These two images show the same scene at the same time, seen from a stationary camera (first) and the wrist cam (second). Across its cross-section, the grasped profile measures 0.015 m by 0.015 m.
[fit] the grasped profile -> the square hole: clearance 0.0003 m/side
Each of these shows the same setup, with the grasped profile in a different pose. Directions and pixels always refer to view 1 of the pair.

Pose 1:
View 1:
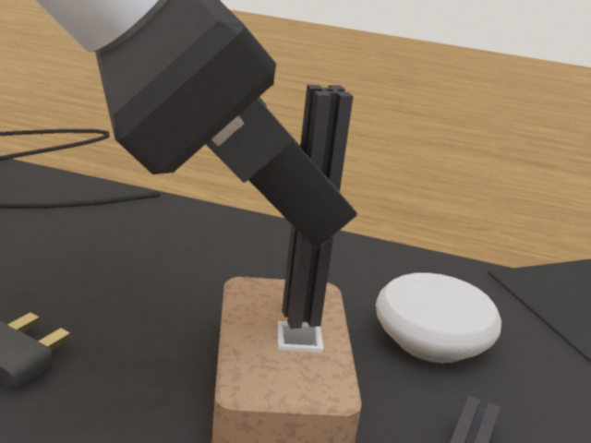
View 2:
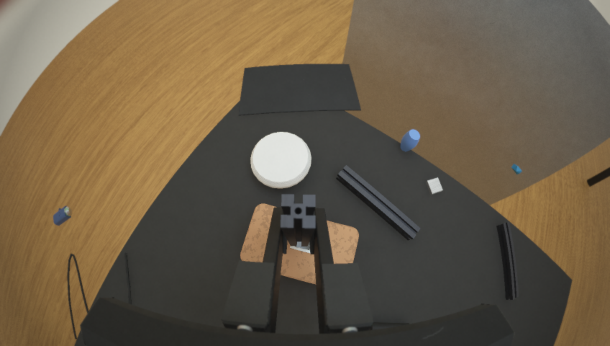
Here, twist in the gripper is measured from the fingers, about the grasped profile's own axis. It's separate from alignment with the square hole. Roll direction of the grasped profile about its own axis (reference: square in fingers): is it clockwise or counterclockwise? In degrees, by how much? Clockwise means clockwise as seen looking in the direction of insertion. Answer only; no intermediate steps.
0 degrees
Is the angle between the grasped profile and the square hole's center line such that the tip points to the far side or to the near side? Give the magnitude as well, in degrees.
0 degrees
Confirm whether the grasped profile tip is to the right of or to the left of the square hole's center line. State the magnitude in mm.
left, 0.4 mm
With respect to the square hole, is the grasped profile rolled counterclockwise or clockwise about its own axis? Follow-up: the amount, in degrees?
counterclockwise, 14 degrees
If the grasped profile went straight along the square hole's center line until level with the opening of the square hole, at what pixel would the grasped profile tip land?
[299, 329]

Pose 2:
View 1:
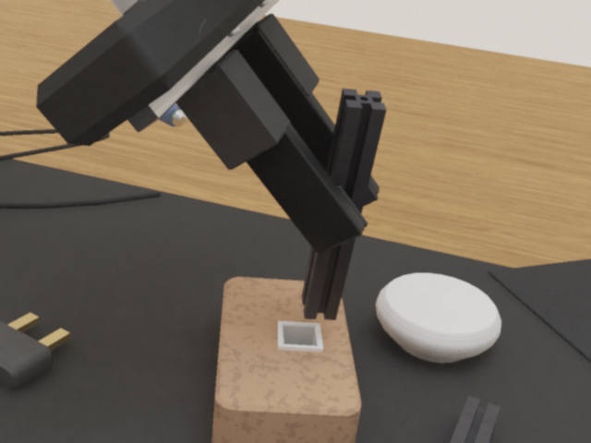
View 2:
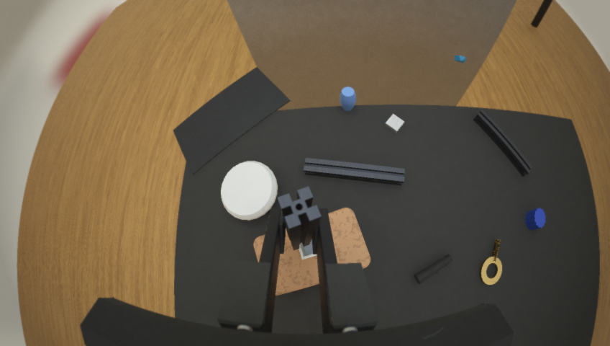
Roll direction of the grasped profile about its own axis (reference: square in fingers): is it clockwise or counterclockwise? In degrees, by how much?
counterclockwise, 22 degrees
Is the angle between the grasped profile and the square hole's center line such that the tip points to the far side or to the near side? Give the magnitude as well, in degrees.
far side, 11 degrees
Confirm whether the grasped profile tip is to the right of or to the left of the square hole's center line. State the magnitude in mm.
right, 7.0 mm
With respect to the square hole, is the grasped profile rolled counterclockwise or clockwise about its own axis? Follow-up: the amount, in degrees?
counterclockwise, 4 degrees
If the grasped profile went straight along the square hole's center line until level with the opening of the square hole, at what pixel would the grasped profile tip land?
[315, 328]

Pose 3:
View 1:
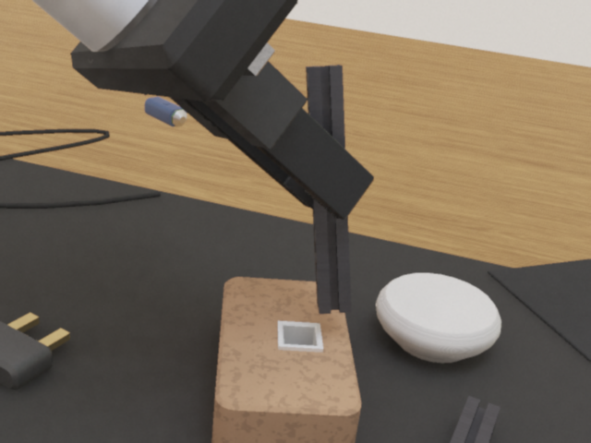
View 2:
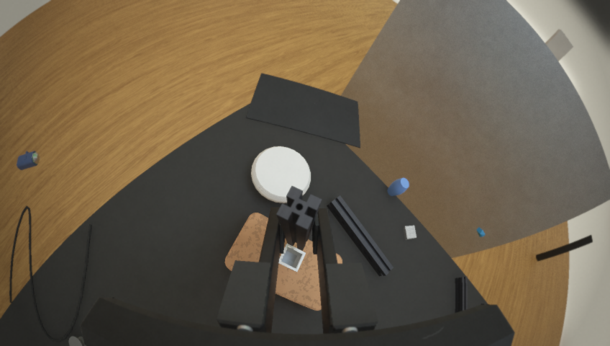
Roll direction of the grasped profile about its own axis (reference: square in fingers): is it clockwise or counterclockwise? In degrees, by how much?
clockwise, 25 degrees
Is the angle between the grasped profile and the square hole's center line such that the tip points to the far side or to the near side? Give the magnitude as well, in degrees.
near side, 12 degrees
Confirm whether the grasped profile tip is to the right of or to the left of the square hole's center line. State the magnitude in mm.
right, 14.1 mm
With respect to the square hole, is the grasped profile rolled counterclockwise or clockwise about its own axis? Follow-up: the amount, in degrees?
clockwise, 1 degree
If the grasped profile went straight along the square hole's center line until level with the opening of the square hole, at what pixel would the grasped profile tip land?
[330, 331]

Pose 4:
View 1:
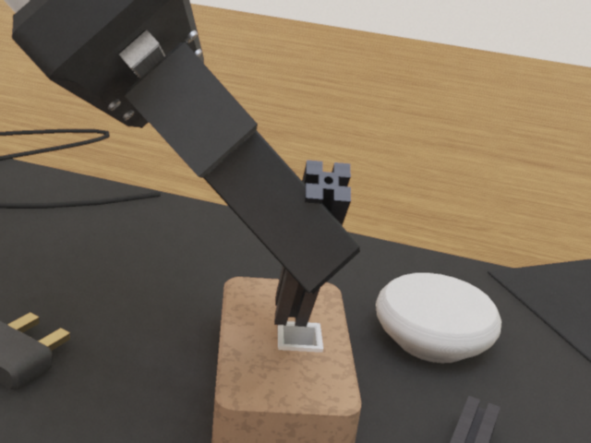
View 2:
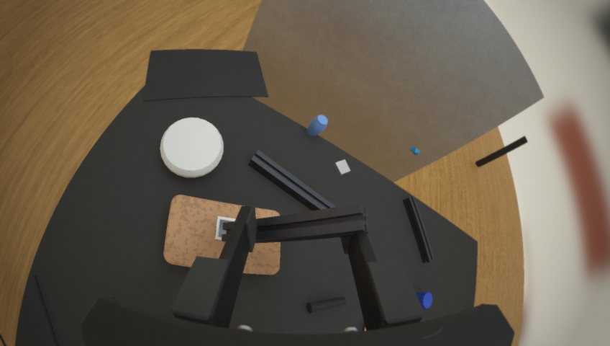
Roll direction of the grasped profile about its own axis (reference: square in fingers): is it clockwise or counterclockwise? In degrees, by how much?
counterclockwise, 1 degree
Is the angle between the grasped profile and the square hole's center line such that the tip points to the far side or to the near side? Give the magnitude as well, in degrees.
far side, 34 degrees
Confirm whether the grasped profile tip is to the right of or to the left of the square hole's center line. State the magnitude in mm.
left, 5.6 mm
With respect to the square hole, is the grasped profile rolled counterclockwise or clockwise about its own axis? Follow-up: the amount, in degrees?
0 degrees
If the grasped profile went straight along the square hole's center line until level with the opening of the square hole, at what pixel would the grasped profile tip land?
[288, 333]
